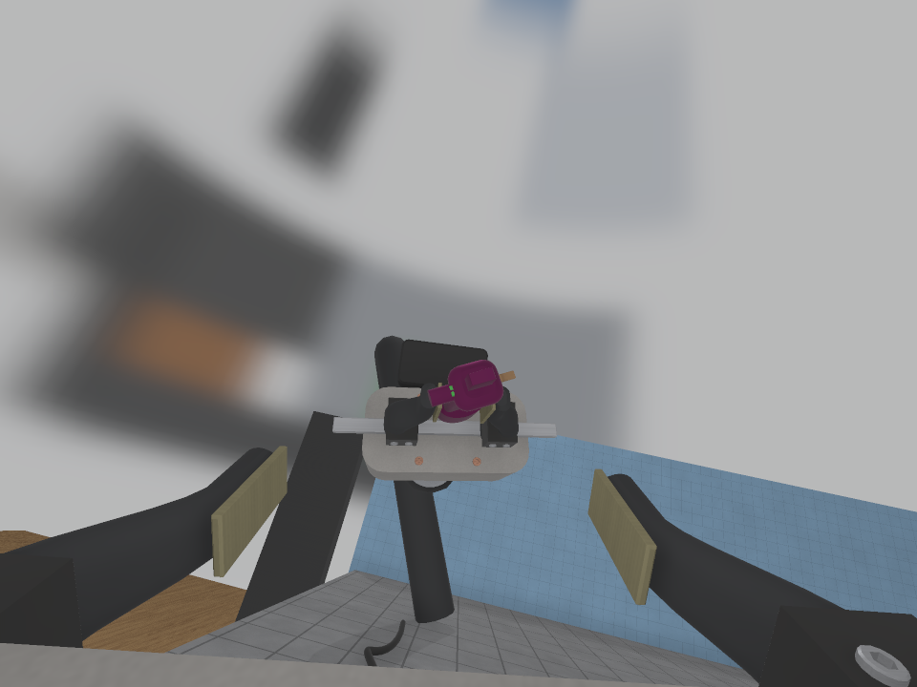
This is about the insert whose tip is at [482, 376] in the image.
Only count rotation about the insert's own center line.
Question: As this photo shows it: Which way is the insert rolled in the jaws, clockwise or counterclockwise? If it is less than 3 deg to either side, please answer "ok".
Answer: Counterclockwise
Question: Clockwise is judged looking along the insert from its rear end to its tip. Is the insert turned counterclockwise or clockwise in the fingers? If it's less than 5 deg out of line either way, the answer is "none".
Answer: Clockwise
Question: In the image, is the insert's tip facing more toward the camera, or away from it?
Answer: Toward
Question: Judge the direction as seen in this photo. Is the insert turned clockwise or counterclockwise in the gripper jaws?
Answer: Counterclockwise
